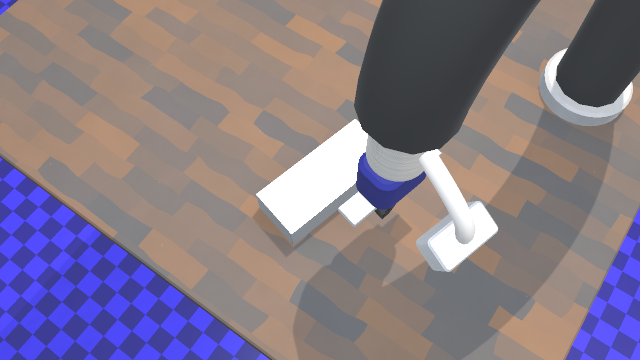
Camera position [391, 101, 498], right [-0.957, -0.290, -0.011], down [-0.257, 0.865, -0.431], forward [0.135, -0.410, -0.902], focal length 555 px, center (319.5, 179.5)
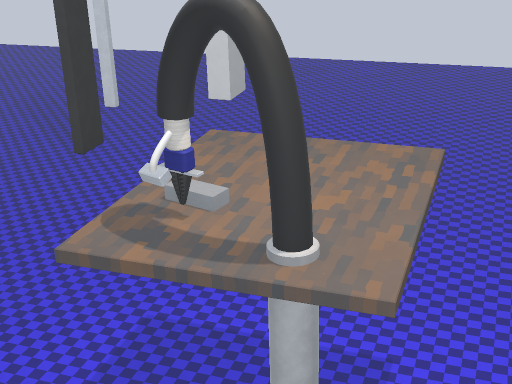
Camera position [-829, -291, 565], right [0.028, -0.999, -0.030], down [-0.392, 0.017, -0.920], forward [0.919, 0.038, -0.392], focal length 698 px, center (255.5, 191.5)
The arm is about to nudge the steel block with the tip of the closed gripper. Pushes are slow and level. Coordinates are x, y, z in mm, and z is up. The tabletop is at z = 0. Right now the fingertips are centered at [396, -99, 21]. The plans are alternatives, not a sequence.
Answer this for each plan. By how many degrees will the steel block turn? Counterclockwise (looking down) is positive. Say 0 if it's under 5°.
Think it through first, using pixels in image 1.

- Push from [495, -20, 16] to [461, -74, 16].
Center of mass: [325, 180]
Path: [254, 264] to [308, 221]
Looking along the push, its line passes 21 mm right of the center of mass.
Pushing on the right turns it counterclockwise.
Answer: 7

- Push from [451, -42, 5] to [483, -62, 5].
Center of mass: [325, 180]
Path: [308, 259] to [282, 230]
Looking along the push, its line passes 61 mm left of the center of mass.
Pushing on the left turns it clockwise.
Answer: -15
